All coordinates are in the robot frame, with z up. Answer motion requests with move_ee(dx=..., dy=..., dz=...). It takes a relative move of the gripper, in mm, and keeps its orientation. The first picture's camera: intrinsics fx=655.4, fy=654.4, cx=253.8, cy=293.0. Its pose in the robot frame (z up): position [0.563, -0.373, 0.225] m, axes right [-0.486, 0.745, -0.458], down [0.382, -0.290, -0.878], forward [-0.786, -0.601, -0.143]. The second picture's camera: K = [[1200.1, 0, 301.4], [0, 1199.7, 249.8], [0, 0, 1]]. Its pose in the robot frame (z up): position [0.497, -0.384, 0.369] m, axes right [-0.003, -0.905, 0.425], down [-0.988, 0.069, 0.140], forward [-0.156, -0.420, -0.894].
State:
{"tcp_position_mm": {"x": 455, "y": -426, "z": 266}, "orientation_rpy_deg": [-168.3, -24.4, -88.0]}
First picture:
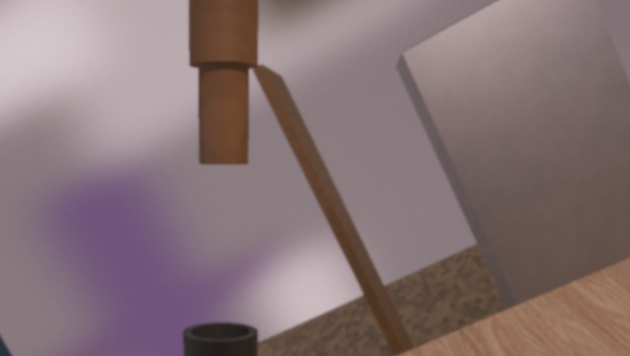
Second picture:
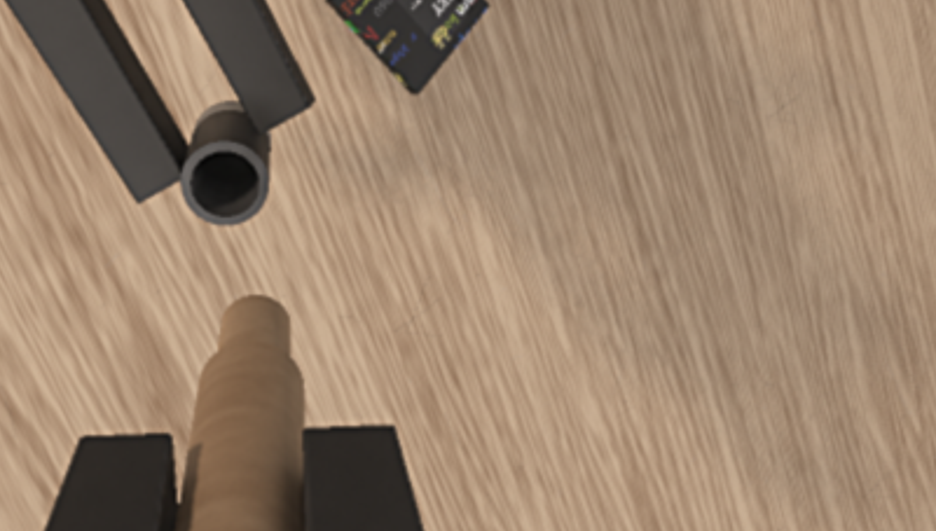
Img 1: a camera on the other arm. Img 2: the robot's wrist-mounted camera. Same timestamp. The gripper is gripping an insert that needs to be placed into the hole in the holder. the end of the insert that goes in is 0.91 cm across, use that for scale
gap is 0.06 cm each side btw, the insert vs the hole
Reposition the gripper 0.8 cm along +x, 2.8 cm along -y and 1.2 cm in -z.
move_ee(dx=8, dy=-28, dz=-12)
